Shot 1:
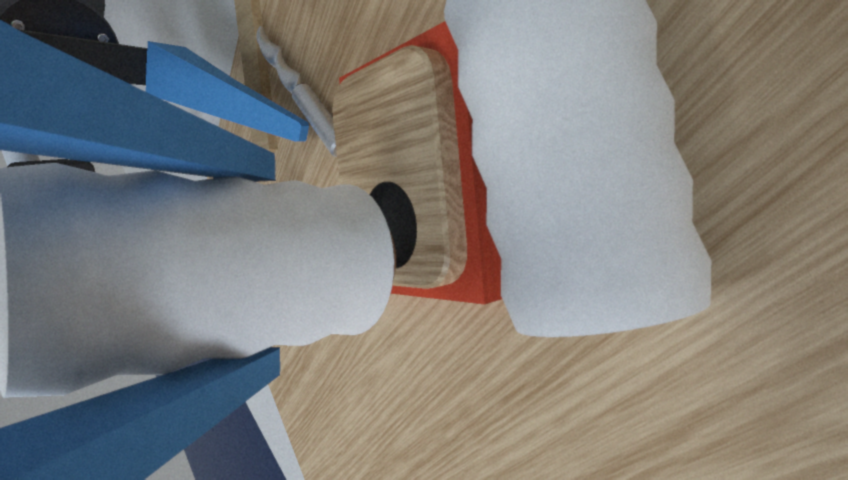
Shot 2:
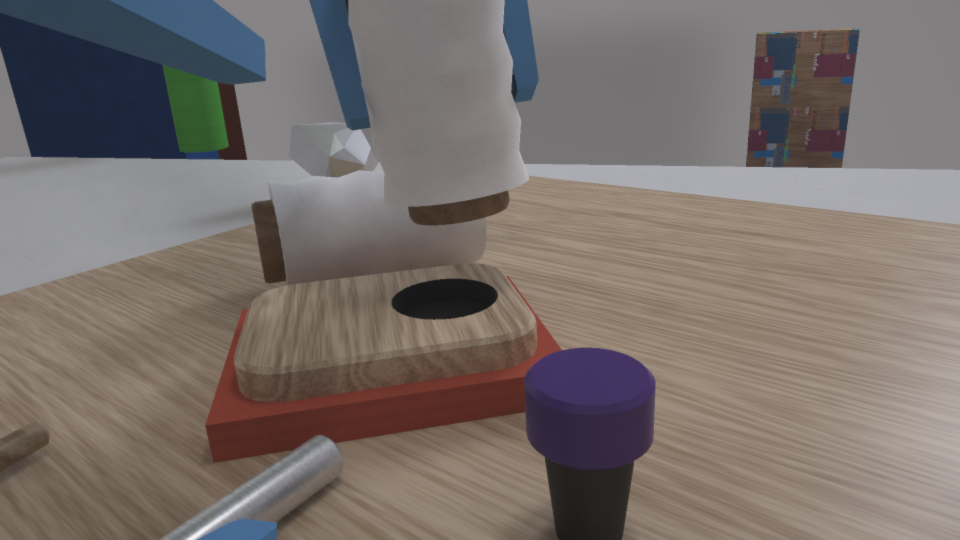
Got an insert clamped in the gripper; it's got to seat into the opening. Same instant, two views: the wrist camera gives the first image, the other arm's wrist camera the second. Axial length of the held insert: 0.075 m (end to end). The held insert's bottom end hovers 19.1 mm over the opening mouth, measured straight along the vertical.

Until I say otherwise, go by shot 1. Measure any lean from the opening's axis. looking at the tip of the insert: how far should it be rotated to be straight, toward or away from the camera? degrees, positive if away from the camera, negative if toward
-4.8°
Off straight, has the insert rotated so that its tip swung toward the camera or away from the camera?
Away from the camera
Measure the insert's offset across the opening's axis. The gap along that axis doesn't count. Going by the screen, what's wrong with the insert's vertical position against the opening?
It's low
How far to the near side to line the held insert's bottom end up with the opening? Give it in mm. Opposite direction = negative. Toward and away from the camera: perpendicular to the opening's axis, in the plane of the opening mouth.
-12.4
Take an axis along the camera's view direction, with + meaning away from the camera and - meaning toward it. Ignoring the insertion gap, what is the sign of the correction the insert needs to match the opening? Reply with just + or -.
+
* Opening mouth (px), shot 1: (388, 225)
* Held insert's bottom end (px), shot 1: (364, 258)
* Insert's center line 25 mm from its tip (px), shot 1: (280, 263)
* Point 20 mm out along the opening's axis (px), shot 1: (334, 231)
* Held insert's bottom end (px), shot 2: (460, 212)
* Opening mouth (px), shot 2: (444, 297)
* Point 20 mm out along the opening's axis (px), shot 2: (438, 224)
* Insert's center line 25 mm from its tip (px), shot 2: (444, 120)
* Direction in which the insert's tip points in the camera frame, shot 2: [0.15, 0.95, 0.28]
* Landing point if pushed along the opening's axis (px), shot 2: (464, 277)
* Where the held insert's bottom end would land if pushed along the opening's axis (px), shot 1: (416, 249)
